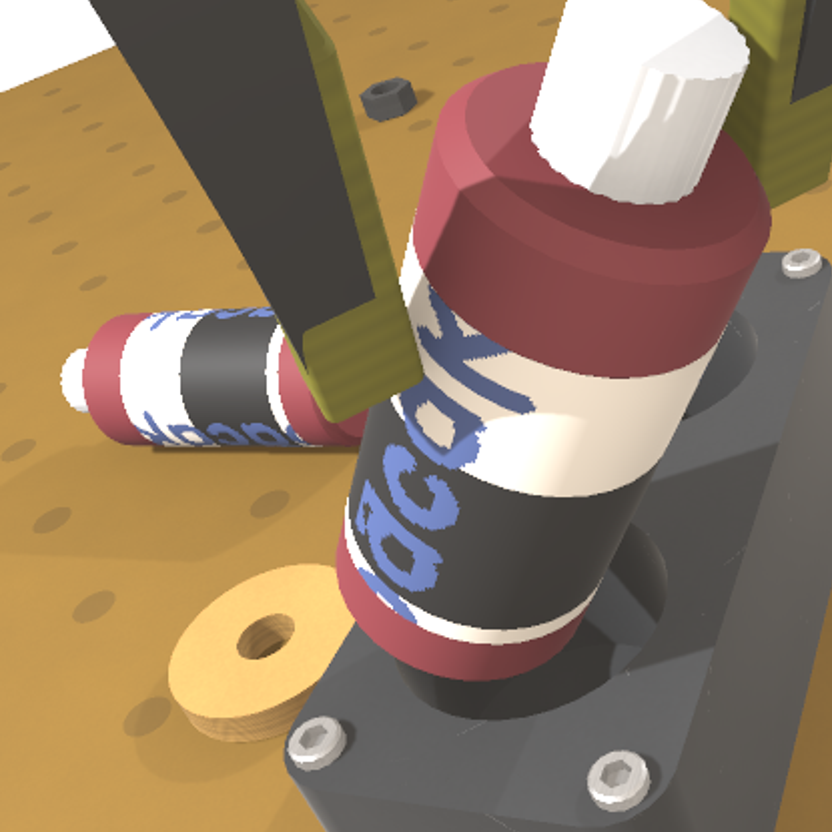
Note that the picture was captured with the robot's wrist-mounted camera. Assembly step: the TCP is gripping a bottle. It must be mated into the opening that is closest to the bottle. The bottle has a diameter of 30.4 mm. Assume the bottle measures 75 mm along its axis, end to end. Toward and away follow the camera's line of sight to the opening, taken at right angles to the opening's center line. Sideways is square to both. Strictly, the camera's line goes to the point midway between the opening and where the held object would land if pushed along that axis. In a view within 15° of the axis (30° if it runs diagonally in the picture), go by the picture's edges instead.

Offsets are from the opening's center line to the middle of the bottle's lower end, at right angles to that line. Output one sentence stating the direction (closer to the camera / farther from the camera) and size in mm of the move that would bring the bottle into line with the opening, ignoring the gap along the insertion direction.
Move it 0.9 mm farther from the camera.
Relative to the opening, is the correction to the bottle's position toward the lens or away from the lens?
Away from the lens
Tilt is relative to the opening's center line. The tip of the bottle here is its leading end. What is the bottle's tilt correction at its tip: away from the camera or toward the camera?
The tip needs 20° toward the camera.
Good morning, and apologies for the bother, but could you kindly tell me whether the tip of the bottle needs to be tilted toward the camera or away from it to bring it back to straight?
Toward
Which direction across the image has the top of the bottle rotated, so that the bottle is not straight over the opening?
Right
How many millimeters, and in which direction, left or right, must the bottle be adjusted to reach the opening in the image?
6.4 mm, right
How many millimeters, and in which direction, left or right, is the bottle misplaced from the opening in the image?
6.4 mm, left
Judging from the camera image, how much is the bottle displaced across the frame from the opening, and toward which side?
6.4 mm toward the left
